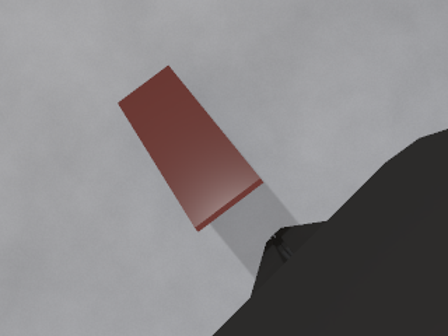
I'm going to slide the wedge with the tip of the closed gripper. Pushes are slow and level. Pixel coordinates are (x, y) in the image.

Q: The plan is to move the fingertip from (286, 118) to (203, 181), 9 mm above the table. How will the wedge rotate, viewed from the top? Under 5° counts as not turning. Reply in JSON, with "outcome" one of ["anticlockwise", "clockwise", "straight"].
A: {"outcome": "clockwise"}
